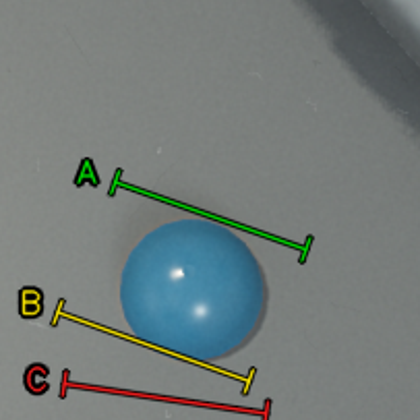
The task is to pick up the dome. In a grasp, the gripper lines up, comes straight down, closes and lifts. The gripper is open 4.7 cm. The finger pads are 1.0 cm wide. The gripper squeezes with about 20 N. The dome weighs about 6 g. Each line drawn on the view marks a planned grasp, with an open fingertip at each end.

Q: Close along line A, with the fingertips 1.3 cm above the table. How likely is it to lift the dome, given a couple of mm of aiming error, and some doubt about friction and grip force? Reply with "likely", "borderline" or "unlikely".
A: unlikely
